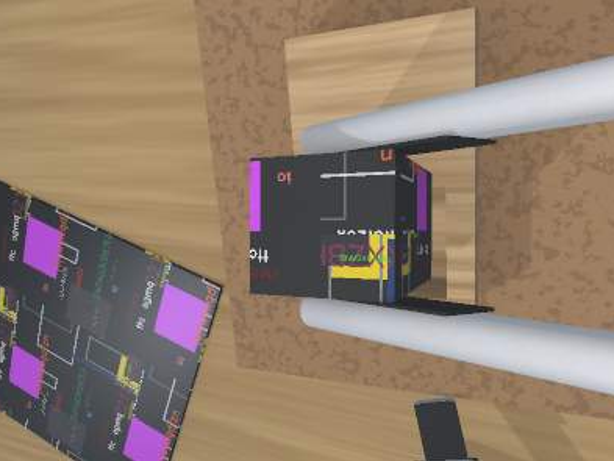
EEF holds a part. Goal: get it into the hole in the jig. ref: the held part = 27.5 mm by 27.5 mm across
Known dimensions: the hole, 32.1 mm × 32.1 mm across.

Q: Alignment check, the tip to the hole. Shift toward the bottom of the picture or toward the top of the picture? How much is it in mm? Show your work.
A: Tip at (377, 226), hole at (383, 243)
Gap along the axis ≈ 5.7 mm
Pushed straight in, it lands at (380, 220)
Its miss has a component of 22.4 px toward the top of the picture
Scale that way ≈ 3.35 px/mm
Offset = 22.4 / 3.35 = 6.7 mm
=> down, 6.7 mm
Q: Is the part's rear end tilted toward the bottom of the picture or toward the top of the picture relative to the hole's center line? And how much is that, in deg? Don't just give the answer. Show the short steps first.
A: Tip at (377, 226)
50 mm back along its center line: (328, 226)
If it were straight, that would be at (330, 294)
The difference has a component of 63.5 px toward the top of the picture
At about 4.58 px/mm, that's 63.5 / 4.58 = 13.9 mm
Its rear end leans asin(13.9 / 50) = 16° that way, so its tip points toward the bottom of the picture
=> up, 16 degrees
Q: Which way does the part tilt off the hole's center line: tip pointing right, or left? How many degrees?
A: right, 3 degrees
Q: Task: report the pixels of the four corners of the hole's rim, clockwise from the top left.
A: (323, 190), (445, 186), (447, 299), (330, 292)
